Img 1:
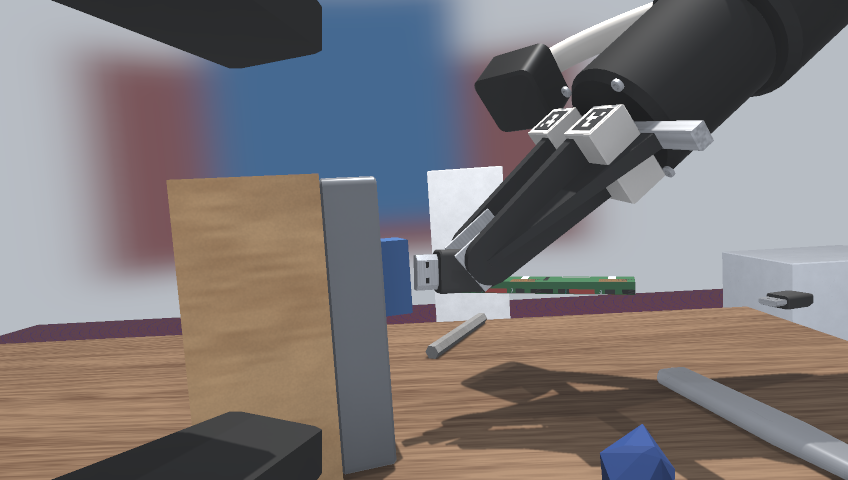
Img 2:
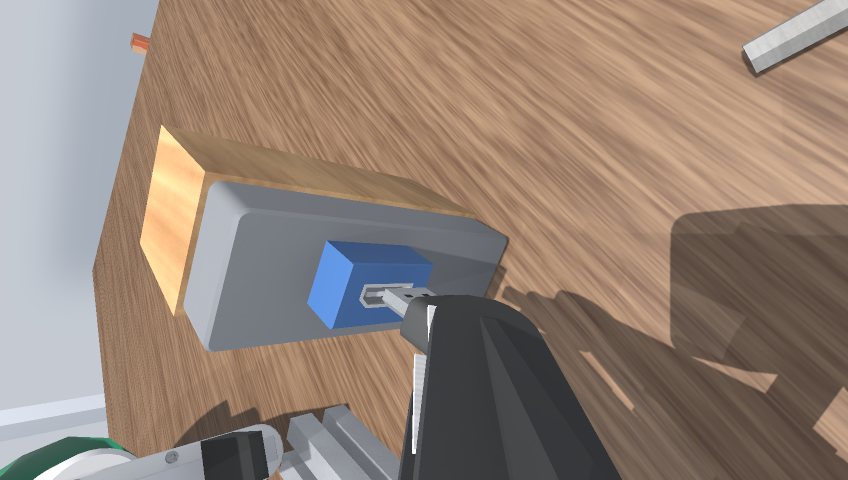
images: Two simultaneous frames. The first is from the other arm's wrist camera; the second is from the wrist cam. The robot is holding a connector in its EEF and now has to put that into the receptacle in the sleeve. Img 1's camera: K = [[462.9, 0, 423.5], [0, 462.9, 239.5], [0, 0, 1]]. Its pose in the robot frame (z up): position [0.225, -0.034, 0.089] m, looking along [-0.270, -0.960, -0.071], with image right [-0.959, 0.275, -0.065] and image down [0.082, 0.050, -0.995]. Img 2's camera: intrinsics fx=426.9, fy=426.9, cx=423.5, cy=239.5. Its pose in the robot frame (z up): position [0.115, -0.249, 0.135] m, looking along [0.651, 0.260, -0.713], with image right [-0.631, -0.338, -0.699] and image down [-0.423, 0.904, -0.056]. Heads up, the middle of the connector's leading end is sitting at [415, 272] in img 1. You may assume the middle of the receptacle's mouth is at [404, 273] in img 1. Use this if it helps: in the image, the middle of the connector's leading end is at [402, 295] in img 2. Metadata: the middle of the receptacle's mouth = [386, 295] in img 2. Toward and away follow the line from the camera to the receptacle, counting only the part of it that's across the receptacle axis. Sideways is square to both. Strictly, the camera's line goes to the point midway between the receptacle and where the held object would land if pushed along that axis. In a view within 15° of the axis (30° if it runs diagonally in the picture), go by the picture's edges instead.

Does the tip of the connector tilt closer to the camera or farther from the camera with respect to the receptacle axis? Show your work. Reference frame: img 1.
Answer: Tip at [415, 272]
20 mm back along its center line: [462, 270]
If it were straight, that would be at [463, 267]
The difference has a component of 1.0 px farther from the camera
At about 0.85 px/mm, that's 1.0 / 0.85 = 1.2 mm
Its rear end leans asin(1.2 / 20) = 3° that way, so its tip points closer to the camera
Answer: Closer
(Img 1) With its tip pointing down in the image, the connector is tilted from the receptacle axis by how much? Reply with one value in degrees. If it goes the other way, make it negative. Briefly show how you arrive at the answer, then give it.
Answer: Tip at [415, 272]
20 mm back along its center line: [462, 270]
If it were straight, that would be at [463, 267]
The difference has a component of 2.4 px down in the image
At about 2.48 px/mm, that's 2.4 / 2.48 = 1.0 mm
Its rear end leans asin(1.0 / 20) = 3° that way, so its tip points up in the image
Answer: -3
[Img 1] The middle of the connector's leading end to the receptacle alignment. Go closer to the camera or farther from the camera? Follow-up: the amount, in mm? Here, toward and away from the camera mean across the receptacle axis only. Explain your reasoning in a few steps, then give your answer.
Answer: Img 1: tip at [415, 272], receptacle at [404, 273]
Img 2: tip at [402, 295], receptacle at [386, 295]
Let g be the gap along the axis, d the offset away from img 1's camera, and s the offset downward in img 1
s ≈ 0.2 mm
In img 1 it looks 4.1 mm out along the axis: 0.97 g - 0.22 d = 4.1
In img 2 it looks -2.6 mm across the axis (down is positive): -0.92 d - 0.4 s = -2.6
Solving: g = 4.8 mm, d = 2.7 mm
Answer: Closer, 2.7 mm
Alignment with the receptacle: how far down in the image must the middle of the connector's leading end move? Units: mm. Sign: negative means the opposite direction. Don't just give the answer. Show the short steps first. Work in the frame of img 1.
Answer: Tip at [415, 272], receptacle at [404, 273]
Gap along the axis ≈ 4.8 mm
Pushed straight in, it lands at [403, 274]
Its miss has a component of 0.5 px down in the image
Scale that way ≈ 2.6 px/mm
Offset = 0.5 / 2.6 = 0.2 mm
Answer: -0.2
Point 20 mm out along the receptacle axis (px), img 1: [454, 268]
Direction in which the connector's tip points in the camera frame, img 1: [-0.95, 0.03, -0.32]
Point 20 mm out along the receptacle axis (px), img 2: [437, 341]
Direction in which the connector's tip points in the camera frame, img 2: [-0.69, -0.38, 0.62]
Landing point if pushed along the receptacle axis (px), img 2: [391, 286]
